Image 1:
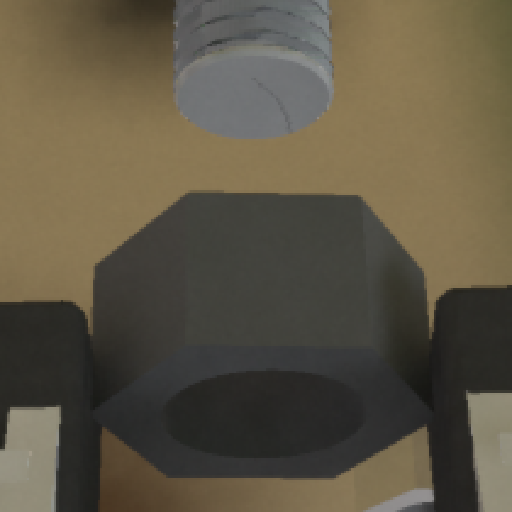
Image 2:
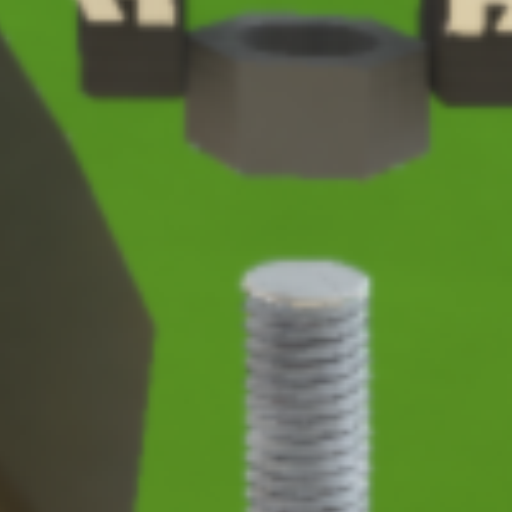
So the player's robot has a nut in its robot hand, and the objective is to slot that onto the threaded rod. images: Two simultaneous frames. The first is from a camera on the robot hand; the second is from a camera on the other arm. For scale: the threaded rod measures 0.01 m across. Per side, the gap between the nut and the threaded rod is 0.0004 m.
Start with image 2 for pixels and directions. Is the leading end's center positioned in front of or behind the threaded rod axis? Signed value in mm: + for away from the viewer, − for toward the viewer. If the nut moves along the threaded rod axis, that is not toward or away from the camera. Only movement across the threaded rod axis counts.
0
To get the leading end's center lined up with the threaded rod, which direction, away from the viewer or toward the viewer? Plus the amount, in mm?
0 mm
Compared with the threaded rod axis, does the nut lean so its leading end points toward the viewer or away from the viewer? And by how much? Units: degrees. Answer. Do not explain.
0°
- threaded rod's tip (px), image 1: x=253, y=98
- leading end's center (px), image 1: x=260, y=264
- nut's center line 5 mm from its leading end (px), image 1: x=262, y=351
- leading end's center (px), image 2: x=307, y=149
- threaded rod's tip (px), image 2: x=306, y=278
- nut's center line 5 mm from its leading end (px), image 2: x=307, y=85
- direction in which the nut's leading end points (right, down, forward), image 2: [-0.08, 0.89, 0.44]
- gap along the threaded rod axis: 10 mm
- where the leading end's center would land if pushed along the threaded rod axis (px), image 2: x=309, y=279
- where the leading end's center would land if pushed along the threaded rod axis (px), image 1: x=257, y=102
